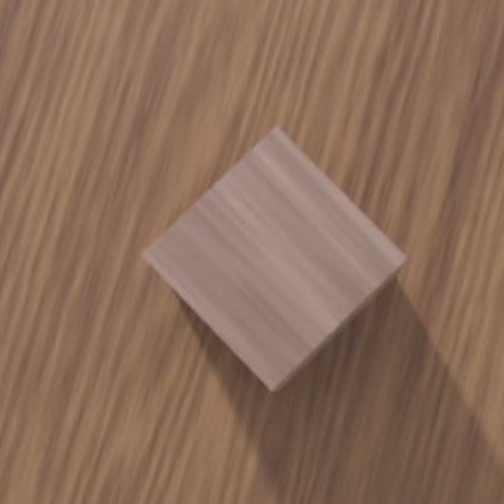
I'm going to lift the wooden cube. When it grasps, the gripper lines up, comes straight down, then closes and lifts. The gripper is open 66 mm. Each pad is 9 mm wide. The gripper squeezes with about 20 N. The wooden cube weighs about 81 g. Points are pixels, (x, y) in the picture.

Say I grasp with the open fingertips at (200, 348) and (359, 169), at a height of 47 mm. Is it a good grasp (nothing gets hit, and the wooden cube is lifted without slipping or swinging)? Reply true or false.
true
